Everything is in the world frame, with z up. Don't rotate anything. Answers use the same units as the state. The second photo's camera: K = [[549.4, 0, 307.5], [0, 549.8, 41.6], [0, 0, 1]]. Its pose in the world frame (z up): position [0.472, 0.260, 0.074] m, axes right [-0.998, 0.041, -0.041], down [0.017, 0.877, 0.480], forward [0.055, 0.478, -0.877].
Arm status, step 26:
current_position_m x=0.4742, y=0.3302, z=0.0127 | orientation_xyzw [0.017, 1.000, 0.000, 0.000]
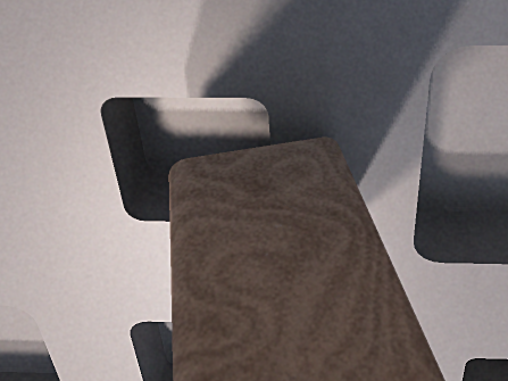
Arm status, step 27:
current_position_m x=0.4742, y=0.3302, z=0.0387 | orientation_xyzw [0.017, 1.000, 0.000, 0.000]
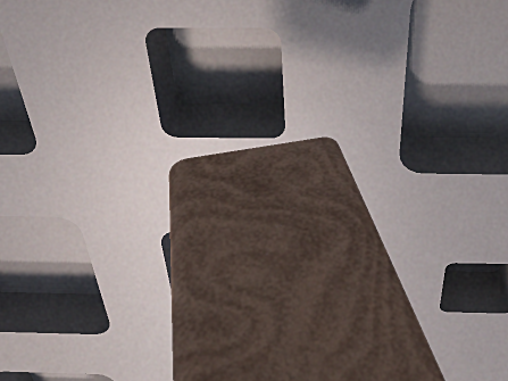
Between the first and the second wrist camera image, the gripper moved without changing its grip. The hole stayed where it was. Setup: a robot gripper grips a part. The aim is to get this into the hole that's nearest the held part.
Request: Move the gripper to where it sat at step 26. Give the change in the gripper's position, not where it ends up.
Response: x=0.0000, y=0.0000, z=-0.0260
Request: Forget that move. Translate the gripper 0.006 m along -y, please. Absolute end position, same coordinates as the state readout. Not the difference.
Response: x=0.4742, y=0.3242, z=0.0387
